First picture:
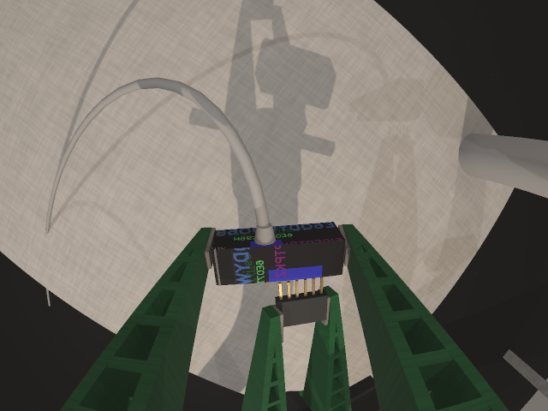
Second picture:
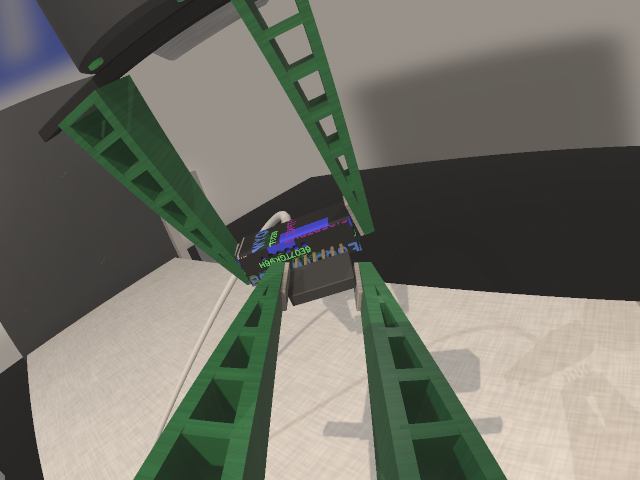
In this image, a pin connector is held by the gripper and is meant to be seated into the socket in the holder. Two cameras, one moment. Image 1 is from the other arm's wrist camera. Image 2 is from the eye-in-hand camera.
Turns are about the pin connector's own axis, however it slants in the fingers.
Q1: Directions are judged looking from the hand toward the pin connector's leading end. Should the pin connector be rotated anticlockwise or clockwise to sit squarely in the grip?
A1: Clockwise
